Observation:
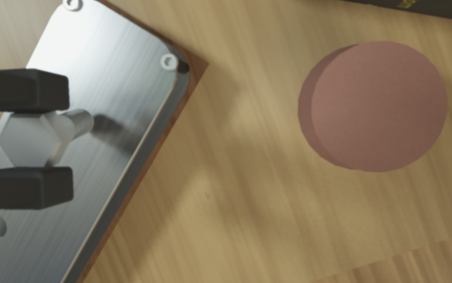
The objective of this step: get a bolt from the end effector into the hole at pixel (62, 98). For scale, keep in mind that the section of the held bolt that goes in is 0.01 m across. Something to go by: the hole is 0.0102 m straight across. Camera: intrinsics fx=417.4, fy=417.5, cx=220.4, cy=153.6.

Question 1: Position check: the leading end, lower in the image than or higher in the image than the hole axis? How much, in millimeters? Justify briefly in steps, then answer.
Leading end at (81, 121), hole at (62, 98)
Gap along the axis ≈ 5.7 mm
Pushed straight in, it lands at (88, 120)
Its miss has a component of 22.7 px toward the bottom of the picture
Scale that way ≈ 2.61 px/mm
Offset = 22.7 / 2.61 = 8.7 mm
So: lower, 8.7 mm
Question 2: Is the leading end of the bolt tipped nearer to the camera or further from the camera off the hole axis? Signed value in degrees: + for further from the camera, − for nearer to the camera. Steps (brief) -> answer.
Leading end at (81, 121)
30 mm back along its center line: (46, 135)
If it were straight, that would be at (34, 124)
The difference has a component of 10.2 px nearer to the camera
At about 3.09 px/mm, that's 10.2 / 3.09 = 3.3 mm
Its tail end leans asin(3.3 / 30) = 6° that way, so its leading end points further from the camera
So: +6
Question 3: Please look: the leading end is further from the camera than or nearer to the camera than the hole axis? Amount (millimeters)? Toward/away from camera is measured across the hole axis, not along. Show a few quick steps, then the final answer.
Leading end at (81, 121), hole at (62, 98)
Gap along the axis ≈ 5.7 mm
Pushed straight in, it lands at (88, 120)
Its miss has a component of 25.0 px nearer to the camera
Scale that way ≈ 2.44 px/mm
Offset = 25.0 / 2.44 = 10.2 mm
So: nearer, 10.2 mm
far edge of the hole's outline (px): (49, 98)
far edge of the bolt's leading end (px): (68, 121)
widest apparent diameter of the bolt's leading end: 27 px
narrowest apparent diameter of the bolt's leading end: 24 px
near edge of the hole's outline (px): (74, 98)
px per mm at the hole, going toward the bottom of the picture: 2.6
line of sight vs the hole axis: 29 degrees
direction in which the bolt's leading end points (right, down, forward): [0.03, -0.22, 0.98]
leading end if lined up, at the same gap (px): (54, 97)
